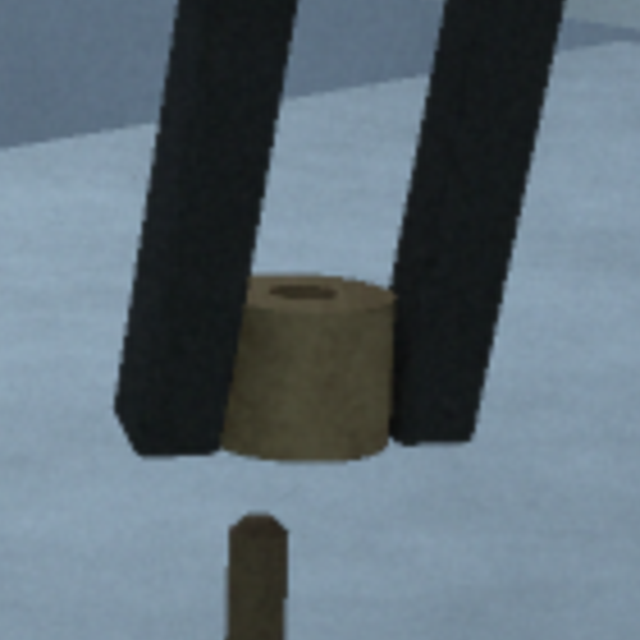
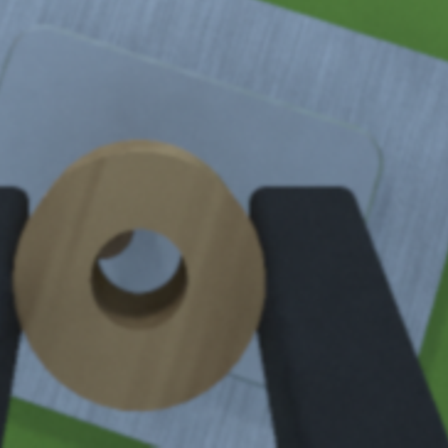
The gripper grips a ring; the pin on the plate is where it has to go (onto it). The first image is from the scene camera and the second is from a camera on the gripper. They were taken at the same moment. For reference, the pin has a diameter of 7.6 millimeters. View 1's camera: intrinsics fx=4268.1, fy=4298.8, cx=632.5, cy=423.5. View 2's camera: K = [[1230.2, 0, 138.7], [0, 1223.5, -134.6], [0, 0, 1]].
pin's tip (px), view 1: (259, 517)
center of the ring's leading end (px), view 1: (297, 441)
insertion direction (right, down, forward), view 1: [-0.05, 0.97, 0.24]
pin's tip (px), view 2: (101, 227)
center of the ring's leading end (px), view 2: (139, 248)
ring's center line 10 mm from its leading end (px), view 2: (139, 263)
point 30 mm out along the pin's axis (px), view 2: (88, 271)
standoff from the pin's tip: 10 mm
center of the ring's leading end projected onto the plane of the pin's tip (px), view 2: (139, 236)
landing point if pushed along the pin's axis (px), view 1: (294, 517)

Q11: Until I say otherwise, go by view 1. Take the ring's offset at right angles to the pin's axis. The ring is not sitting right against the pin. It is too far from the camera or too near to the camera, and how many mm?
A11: Too far from the camera, by 1 mm.

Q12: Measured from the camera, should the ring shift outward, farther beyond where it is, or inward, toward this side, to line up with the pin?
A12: Inward

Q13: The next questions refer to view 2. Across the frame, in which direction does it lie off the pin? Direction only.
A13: right

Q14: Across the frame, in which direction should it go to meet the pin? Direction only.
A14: left
